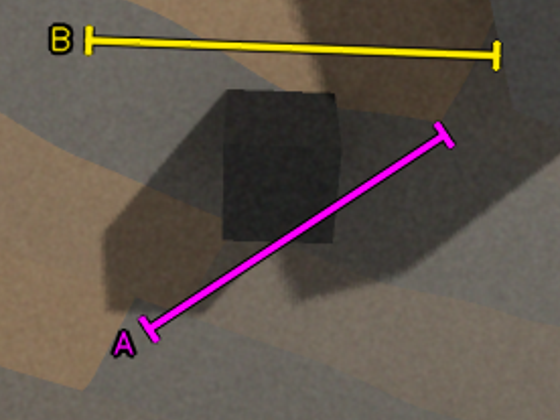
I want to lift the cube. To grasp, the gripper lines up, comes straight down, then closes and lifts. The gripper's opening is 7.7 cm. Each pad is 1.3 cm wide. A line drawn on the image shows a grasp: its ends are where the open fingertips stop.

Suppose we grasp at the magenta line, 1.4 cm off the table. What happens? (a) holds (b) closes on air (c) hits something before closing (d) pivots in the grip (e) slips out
e
